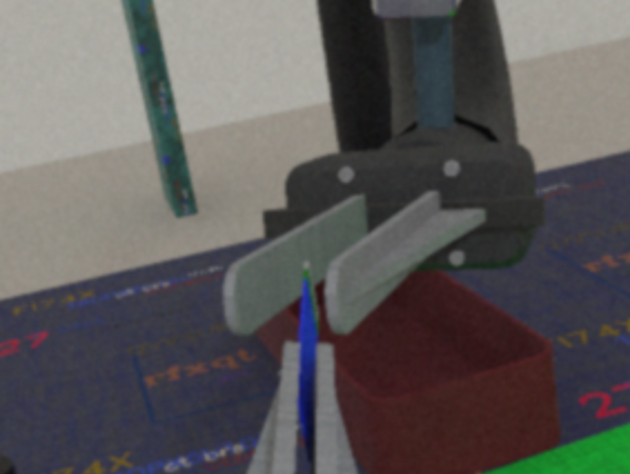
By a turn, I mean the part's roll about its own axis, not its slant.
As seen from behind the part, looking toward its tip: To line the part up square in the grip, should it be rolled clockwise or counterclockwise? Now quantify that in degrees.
Clockwise, 13°
